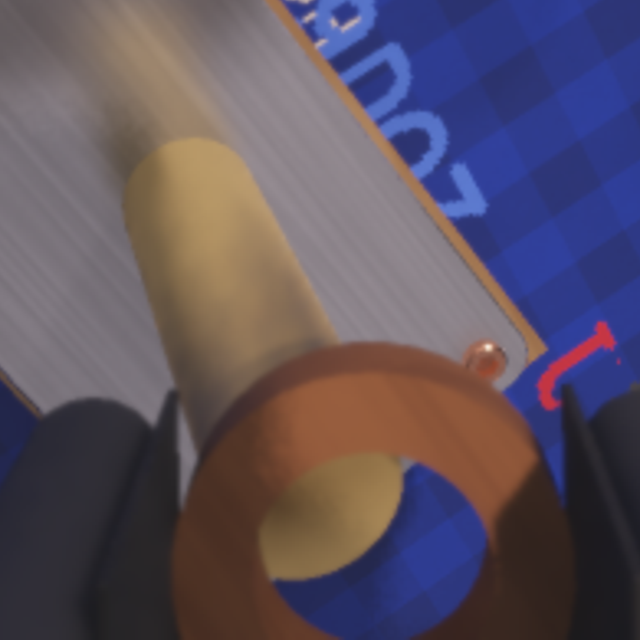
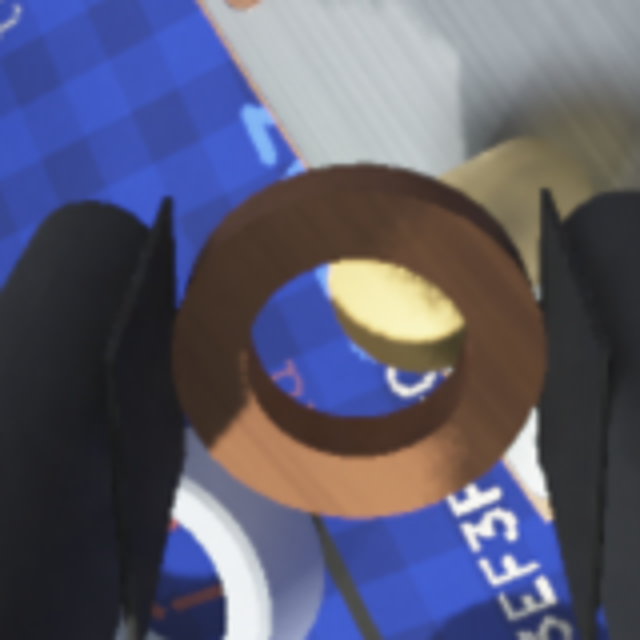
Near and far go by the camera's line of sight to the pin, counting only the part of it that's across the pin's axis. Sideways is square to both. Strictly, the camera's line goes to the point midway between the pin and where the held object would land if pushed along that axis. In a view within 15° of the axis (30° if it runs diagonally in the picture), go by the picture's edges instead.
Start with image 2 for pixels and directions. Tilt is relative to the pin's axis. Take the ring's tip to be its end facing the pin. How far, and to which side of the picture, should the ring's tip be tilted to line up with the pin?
16° to the right

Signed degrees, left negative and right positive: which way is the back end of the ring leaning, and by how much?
+16°

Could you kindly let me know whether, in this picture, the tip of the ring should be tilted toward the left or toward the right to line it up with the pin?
The tip should be tilted toward the right.

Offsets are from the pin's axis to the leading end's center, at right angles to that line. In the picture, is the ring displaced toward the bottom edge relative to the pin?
Yes

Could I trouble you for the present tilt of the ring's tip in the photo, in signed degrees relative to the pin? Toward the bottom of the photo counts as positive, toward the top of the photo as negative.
-12°

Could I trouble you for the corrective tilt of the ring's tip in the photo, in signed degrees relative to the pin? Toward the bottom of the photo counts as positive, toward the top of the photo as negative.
+12°

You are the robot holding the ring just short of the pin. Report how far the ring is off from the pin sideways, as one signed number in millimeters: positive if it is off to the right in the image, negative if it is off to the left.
-3 mm

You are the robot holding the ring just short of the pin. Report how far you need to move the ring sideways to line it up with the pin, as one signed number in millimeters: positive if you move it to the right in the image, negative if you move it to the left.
+3 mm
